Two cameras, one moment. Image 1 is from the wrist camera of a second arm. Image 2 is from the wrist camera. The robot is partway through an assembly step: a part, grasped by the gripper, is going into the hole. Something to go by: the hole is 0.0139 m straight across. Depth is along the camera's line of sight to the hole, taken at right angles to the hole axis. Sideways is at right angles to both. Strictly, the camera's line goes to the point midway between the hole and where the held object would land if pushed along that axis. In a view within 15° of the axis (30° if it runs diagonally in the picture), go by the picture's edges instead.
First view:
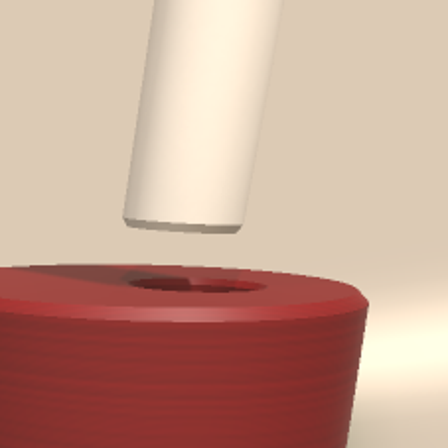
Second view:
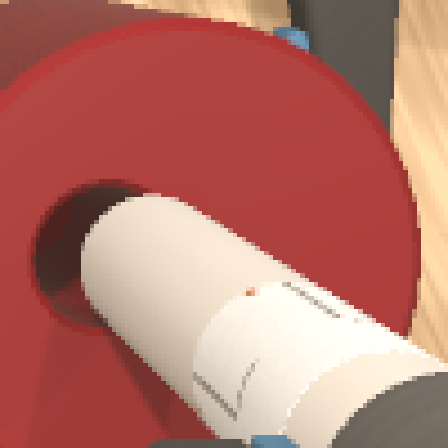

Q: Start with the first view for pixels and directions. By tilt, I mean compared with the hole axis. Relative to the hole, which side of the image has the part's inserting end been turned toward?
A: Left
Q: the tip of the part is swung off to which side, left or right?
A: left
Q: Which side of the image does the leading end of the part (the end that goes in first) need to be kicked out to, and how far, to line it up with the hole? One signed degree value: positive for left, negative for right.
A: -3°
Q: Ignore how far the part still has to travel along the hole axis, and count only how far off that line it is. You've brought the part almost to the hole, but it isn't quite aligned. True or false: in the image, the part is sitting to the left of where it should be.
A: True
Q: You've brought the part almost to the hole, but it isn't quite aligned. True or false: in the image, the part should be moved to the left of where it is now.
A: False
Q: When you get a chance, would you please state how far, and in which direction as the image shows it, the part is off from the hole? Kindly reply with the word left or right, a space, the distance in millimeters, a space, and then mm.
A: left 2 mm
